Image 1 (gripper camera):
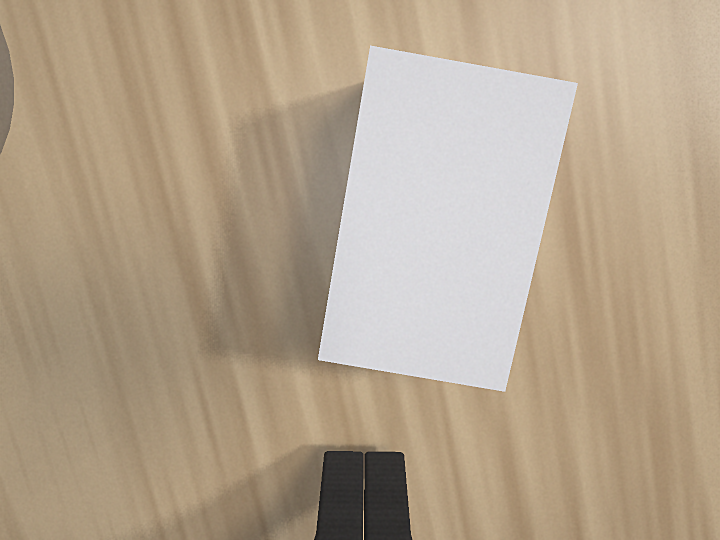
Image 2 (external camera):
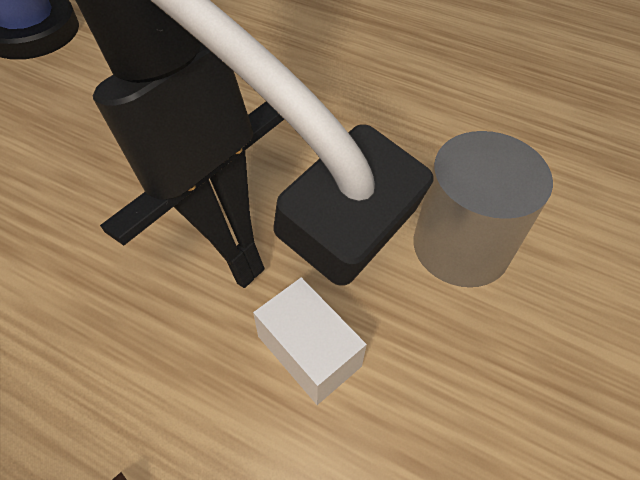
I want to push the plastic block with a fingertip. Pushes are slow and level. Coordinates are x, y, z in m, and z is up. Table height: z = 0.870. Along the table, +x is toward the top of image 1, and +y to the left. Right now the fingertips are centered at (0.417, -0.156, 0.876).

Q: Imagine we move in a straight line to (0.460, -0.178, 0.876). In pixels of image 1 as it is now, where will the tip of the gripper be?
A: (454, 299)

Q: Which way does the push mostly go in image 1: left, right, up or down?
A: up

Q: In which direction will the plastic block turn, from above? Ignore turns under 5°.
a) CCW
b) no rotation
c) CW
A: a

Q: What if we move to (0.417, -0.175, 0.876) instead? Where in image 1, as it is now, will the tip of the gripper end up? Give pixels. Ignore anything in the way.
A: (439, 463)
